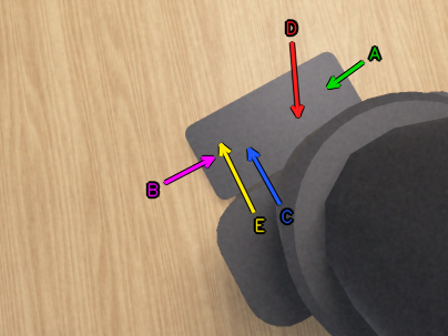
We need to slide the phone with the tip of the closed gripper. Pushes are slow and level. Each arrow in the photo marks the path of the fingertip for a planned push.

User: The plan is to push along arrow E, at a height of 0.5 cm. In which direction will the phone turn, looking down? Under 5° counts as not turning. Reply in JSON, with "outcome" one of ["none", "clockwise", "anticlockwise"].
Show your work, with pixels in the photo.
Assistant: The push goes from (253, 211) to (221, 145).
In the photo, it goes mostly up.
The center of mass is at (277, 124).
The push's line passes left of the center of mass.
Pushing up, left of the center of mass, turns it clockwise.
Answer: {"outcome": "clockwise"}
